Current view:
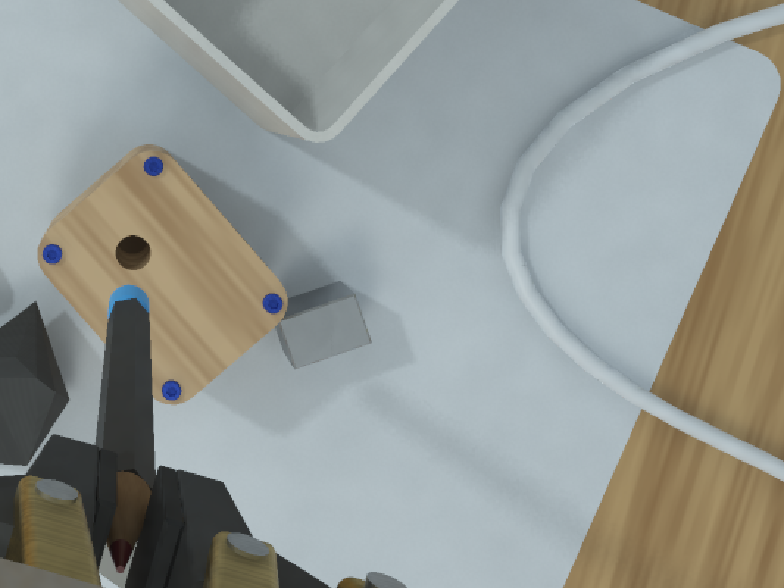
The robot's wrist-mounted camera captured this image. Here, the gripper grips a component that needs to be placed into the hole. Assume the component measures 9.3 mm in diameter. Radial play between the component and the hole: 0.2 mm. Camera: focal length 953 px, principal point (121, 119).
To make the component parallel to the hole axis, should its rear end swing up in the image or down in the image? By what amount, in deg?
up, 4.0°

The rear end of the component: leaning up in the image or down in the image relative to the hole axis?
down

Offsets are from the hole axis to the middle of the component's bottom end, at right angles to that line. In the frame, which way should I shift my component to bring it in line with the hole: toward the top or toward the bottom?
top

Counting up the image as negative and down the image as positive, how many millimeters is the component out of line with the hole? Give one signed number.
+4.8 mm

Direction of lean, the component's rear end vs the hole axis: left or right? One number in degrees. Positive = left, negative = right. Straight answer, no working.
+0.8

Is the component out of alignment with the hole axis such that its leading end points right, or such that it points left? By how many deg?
right, 0.8°

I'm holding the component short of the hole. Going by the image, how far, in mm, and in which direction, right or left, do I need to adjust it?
1.3 mm, right

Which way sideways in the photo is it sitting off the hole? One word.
left
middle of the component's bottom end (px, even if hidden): (129, 303)
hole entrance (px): (133, 252)
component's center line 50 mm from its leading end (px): (126, 382)
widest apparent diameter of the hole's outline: 35 px
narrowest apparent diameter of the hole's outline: 35 px
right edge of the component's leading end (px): (144, 303)
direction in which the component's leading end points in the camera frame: [0.02, -0.09, 1.00]

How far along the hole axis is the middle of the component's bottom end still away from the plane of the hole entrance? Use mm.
Hard to tell from nearly end-on: probably 20 to 47 mm. A look from the side would settle it.
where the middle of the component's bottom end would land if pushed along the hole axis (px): (128, 270)
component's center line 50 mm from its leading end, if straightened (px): (130, 363)
